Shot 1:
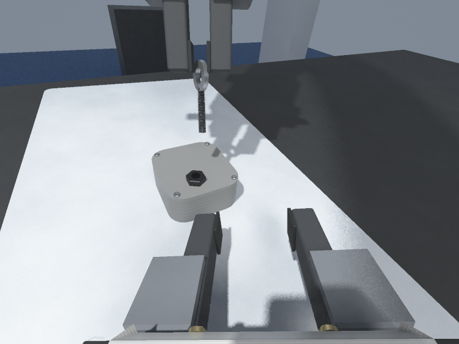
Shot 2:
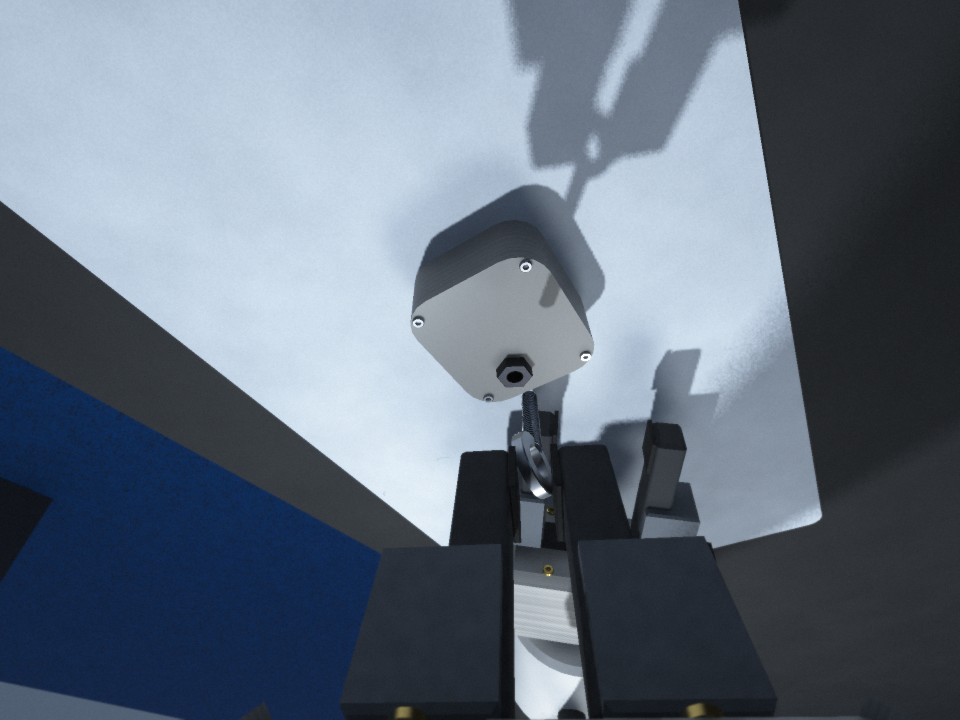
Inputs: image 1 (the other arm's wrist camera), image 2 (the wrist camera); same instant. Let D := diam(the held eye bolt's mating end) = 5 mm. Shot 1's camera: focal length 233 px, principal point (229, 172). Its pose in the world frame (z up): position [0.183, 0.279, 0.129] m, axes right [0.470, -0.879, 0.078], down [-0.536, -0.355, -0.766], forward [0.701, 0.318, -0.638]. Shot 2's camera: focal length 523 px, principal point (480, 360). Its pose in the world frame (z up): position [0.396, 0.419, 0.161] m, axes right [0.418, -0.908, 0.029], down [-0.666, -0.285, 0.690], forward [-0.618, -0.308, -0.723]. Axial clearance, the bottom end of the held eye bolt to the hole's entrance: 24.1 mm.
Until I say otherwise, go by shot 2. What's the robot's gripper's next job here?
Swing the held eye bolt's back end 2° to the right and 18° further from the camera, pivoting on its tip. Move the held eye bolt 4 mm to the left and 15 mm further from the camera. Then slide it straight in.
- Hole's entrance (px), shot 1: (195, 175)
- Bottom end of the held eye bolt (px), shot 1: (202, 132)
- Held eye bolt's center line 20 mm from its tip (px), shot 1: (201, 100)
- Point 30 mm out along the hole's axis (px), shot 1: (195, 136)
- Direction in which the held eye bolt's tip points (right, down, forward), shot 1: [-0.02, 0.93, 0.37]
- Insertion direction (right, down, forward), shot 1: [-0.08, 0.77, 0.64]
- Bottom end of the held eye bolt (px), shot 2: (529, 397)
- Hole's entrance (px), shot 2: (514, 377)
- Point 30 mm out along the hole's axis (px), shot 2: (522, 443)
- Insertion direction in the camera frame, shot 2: [-0.03, -0.69, 0.72]
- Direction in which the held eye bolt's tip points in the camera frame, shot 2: [0.05, -0.44, 0.90]
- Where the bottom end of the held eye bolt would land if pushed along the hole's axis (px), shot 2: (522, 345)
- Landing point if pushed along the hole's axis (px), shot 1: (202, 161)

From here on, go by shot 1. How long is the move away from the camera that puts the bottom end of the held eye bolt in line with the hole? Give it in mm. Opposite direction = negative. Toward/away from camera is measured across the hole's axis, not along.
-15

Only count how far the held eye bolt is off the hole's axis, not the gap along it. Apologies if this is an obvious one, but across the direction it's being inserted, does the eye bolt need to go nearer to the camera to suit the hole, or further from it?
nearer
